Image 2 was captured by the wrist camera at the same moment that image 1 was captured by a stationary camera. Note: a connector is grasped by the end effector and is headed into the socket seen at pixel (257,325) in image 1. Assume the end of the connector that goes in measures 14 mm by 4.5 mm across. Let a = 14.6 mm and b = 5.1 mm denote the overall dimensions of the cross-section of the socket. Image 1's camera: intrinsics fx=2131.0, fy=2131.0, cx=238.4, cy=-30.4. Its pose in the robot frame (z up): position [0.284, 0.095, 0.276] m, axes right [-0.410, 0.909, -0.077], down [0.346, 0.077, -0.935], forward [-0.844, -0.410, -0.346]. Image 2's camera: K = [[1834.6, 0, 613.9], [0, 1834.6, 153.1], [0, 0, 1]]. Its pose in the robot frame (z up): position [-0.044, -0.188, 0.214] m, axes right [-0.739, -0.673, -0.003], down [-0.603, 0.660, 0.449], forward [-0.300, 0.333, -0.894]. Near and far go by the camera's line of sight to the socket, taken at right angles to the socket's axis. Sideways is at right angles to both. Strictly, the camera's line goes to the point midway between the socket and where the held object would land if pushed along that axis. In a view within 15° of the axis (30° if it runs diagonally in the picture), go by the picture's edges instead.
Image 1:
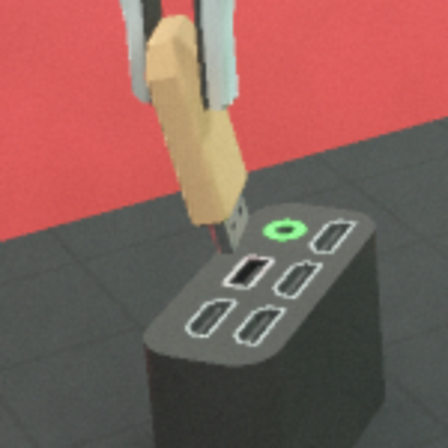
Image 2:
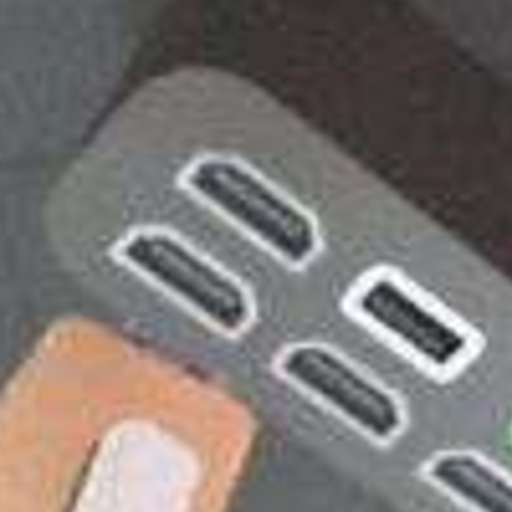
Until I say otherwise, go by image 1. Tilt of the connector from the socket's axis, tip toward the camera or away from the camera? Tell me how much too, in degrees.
Away, 1.5 deg
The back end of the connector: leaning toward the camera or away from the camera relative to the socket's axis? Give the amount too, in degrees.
Toward, 1.5 deg
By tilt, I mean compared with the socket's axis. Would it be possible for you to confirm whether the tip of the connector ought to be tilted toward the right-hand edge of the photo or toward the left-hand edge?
It ought to be tilted toward the left-hand edge.
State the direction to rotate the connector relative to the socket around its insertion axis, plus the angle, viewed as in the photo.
clockwise, 10.1°
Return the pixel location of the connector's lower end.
[231, 237]
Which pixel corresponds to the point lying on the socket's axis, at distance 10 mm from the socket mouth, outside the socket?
[254, 283]
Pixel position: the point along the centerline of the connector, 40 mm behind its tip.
[179, 71]
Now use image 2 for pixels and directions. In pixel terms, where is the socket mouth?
[190, 278]
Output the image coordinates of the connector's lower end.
[164, 359]
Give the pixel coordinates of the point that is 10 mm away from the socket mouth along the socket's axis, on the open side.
[170, 328]
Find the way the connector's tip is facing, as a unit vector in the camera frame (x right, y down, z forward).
[-0.03, -0.27, 0.96]
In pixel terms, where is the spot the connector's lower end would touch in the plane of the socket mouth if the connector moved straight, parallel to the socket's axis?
[208, 250]
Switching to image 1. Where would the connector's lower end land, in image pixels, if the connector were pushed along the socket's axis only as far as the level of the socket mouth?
[239, 323]
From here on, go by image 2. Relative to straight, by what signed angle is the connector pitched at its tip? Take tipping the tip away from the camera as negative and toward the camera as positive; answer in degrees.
-10.8°
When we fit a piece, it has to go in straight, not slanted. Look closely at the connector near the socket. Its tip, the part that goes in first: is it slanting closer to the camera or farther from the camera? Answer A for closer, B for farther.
B
